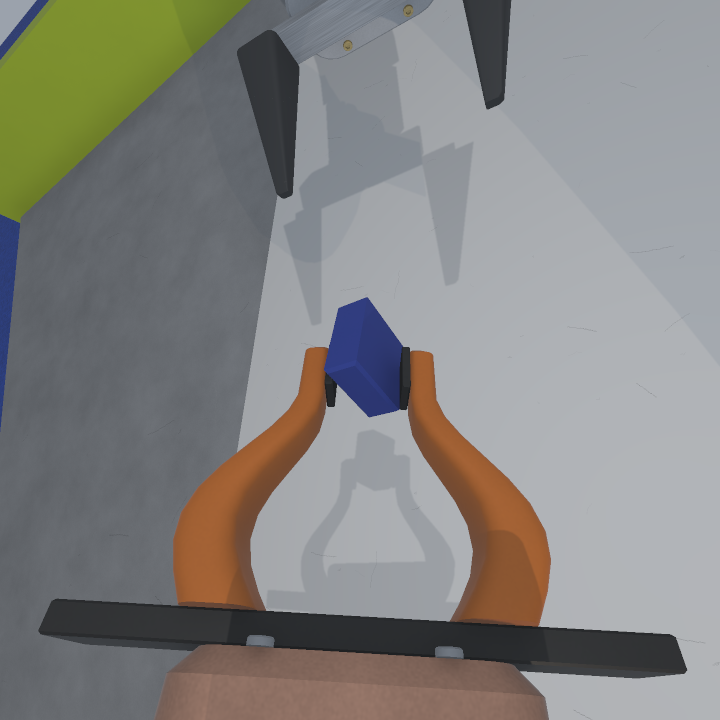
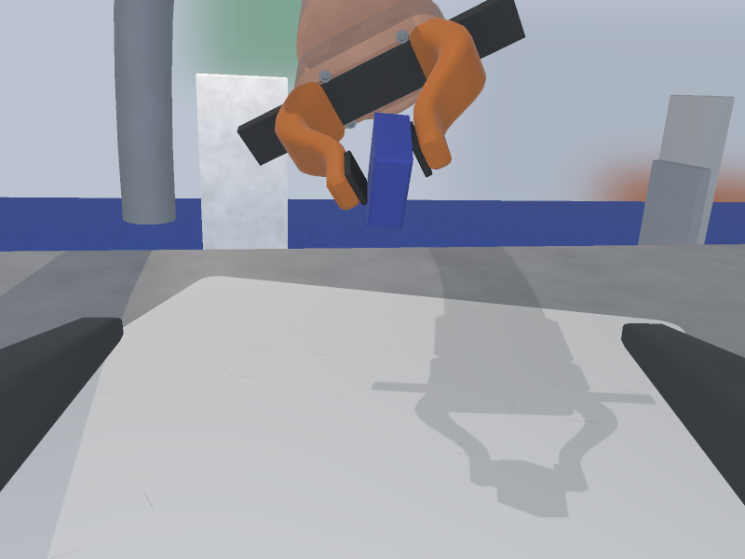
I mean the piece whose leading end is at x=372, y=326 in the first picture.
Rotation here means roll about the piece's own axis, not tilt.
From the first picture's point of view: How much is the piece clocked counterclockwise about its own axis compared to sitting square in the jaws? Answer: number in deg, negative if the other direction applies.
31

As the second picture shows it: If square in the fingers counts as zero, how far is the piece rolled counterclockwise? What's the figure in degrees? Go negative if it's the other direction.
-31
